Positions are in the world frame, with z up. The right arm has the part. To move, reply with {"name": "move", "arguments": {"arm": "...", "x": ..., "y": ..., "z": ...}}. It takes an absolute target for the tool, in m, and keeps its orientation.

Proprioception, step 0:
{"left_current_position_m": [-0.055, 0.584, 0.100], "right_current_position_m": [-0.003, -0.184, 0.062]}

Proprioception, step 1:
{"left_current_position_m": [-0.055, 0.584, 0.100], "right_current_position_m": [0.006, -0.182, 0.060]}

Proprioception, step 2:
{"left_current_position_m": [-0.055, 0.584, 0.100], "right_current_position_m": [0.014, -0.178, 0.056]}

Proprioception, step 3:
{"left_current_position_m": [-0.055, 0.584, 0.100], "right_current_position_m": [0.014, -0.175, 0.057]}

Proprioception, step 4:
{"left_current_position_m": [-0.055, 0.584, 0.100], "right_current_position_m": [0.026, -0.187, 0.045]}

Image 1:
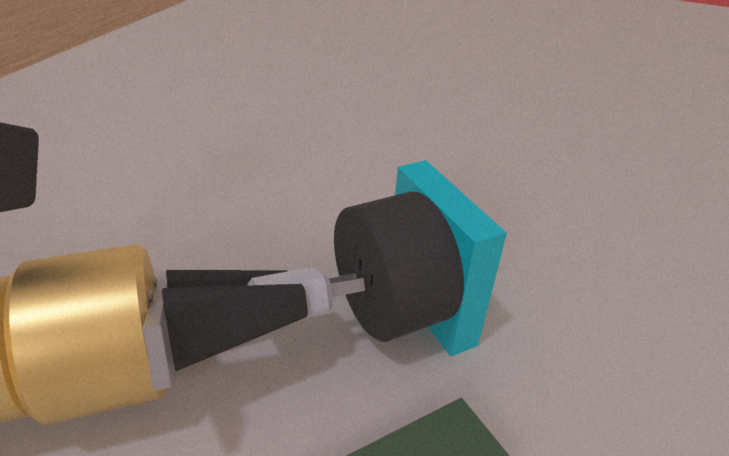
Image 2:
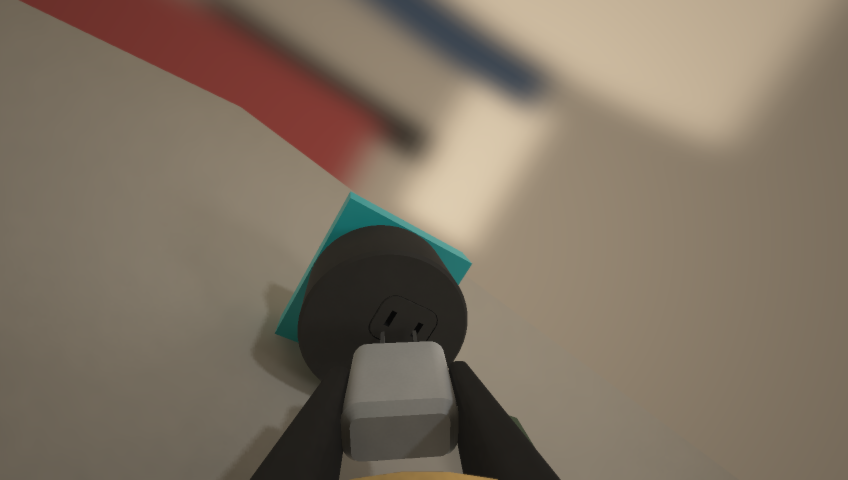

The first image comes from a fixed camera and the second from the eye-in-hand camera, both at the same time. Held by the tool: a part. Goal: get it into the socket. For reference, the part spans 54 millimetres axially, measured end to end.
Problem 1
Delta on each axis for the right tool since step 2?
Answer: [0.012, -0.009, -0.011]
